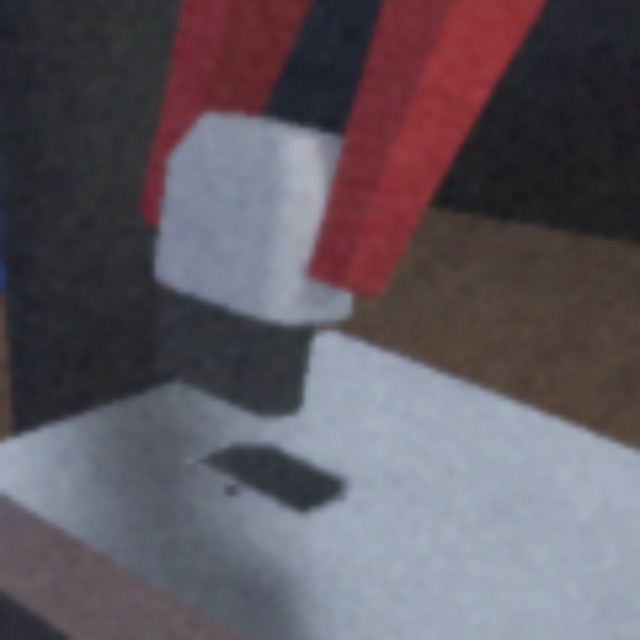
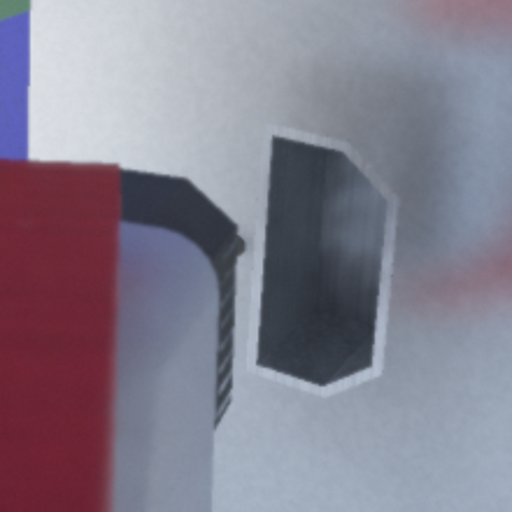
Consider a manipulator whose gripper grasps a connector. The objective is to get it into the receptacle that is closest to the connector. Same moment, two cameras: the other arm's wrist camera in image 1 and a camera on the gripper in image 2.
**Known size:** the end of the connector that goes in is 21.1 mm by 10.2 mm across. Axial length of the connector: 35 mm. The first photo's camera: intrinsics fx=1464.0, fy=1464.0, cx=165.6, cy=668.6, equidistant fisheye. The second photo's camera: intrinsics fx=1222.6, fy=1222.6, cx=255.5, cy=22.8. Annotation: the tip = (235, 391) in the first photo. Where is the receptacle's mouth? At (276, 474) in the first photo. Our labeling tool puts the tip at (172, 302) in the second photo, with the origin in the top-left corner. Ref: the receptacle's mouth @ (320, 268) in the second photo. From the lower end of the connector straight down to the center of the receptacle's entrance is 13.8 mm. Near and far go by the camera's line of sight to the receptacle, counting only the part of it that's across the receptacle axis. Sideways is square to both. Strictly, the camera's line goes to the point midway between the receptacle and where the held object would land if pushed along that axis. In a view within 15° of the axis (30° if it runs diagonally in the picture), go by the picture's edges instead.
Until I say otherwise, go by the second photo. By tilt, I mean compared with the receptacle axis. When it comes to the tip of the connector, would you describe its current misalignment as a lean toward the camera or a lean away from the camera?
Away

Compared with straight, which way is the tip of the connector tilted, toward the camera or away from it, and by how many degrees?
Away from the camera, 6.6°

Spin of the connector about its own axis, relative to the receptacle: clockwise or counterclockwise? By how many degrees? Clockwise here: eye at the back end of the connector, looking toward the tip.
counterclockwise, 1.0°

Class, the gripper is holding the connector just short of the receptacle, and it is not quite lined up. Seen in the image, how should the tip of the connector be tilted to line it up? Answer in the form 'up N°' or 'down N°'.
down 9.0°

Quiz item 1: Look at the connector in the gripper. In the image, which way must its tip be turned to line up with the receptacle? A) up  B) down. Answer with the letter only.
B

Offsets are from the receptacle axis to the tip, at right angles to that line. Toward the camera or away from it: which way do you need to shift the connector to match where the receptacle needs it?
Toward

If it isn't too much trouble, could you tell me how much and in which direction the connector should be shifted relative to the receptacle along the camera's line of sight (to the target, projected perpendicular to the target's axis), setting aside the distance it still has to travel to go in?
3.4 mm toward the camera

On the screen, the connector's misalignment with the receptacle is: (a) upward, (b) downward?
(a) upward

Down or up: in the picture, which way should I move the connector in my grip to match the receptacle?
down

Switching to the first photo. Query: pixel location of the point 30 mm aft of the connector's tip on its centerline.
(269, 164)

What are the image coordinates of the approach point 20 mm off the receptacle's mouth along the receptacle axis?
(276, 337)

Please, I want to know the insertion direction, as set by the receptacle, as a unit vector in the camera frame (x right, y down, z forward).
[0.03, 0.83, 0.56]

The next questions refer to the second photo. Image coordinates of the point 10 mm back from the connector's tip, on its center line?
(123, 367)

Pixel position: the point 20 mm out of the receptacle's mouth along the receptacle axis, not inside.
(204, 373)

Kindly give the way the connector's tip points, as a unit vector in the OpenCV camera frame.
[0.28, -0.24, 0.93]

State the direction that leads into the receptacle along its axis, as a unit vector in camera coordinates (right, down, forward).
[0.46, -0.20, 0.87]

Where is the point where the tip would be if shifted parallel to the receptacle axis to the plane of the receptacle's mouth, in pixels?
(254, 239)

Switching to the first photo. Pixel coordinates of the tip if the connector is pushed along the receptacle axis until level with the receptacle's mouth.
(236, 485)

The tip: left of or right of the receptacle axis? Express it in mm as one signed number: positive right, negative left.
-5.4
